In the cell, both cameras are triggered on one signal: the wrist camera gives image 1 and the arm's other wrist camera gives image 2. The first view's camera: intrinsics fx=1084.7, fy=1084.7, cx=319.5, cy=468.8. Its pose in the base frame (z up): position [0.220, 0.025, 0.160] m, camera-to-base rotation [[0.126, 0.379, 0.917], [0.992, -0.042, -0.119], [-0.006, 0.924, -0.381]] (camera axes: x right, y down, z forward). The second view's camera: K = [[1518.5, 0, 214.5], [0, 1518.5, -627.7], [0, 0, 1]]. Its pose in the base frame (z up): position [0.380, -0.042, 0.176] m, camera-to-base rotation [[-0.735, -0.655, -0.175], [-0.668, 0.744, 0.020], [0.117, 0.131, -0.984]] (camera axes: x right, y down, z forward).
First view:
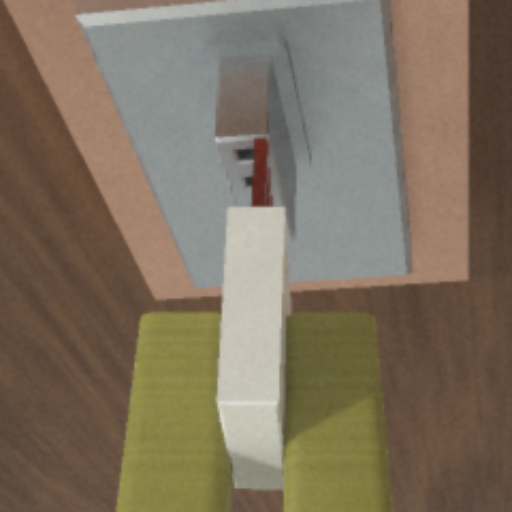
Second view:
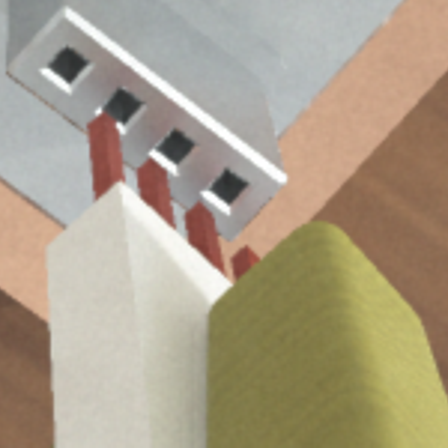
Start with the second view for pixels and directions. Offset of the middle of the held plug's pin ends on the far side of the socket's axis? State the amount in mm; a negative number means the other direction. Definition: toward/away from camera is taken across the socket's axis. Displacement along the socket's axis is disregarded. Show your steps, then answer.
The second view: tip at (174, 192), socket at (149, 130)
The first view: tip at (265, 185), socket at (257, 195)
Let g be the gap along the axis, d the offset away from the second view's camera, and s the offset to the right in the second view
s ≈ 1.2 mm
In the second view it looks 4.1 mm out along the axis: 0.56 g + 0.83 d - 0.01 s = 4.1
In the first view it looks -1.3 mm out along the axis: 0.8 g - 0.52 d - 0.3 s = -1.3
Solving: g = 1.4 mm, d = 4.0 mm
Final answer: 4.0
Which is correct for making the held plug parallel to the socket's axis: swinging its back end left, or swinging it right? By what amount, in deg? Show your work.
Tip at (174, 192)
10 mm back along its center line: (193, 299)
If it were straight, that would be at (189, 296)
The difference has a component of 3.8 px right
At about 15.78 px/mm, that's 3.8 / 15.78 = 0.2 mm
Its back end leans asin(0.2 / 10) = 1° that way, so its tip points left
Final answer: 1° left
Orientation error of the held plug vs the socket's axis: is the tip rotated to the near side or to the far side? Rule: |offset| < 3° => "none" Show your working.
Tip at (174, 192)
10 mm back along its center line: (193, 299)
If it were straight, that would be at (189, 296)
The difference has a component of 3.9 px to the far side
At about 14.16 px/mm, that's 3.9 / 14.16 = 0.3 mm
Its back end leans asin(0.3 / 10) = 2° that way, so its tip points to the near side
Final answer: none
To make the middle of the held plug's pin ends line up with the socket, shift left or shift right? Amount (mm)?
1.2 mm left
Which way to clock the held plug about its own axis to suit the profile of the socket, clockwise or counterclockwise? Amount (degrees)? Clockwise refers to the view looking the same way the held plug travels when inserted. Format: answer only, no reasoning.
7° counterclockwise
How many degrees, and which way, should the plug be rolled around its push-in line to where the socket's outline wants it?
7° counterclockwise.
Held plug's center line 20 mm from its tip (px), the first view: (259, 328)
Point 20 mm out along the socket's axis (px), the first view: (252, 337)
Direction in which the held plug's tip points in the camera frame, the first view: [0.01, -0.91, 0.41]
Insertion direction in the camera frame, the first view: [0.01, -0.92, 0.38]
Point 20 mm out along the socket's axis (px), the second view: (174, 345)
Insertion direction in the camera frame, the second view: [-0.12, -0.13, 0.98]
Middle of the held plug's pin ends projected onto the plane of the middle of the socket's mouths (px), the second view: (172, 178)
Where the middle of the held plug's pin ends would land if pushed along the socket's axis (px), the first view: (265, 175)
